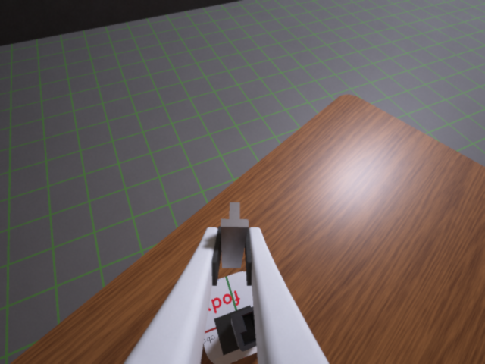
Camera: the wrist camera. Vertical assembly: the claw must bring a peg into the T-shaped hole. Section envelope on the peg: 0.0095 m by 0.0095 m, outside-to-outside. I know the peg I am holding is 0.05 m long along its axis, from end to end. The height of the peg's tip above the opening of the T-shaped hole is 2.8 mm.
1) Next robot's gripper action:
Swing the peg's rear end 2.2° down in the image, pivoting on its tip. Twist it 19.0° counterclockwise, as seen from its rear end. Shift the peg 9.6 mm right and 30.5 mm down in the image. Then push it straight in.
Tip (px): (231, 258)
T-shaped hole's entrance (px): (251, 326)
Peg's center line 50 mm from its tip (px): (234, 214)
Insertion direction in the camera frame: [-0.02, 0.52, 0.85]
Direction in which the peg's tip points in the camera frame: [-0.04, 0.56, 0.83]
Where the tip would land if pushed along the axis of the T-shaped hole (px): (231, 260)
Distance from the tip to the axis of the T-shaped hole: 31.9 mm
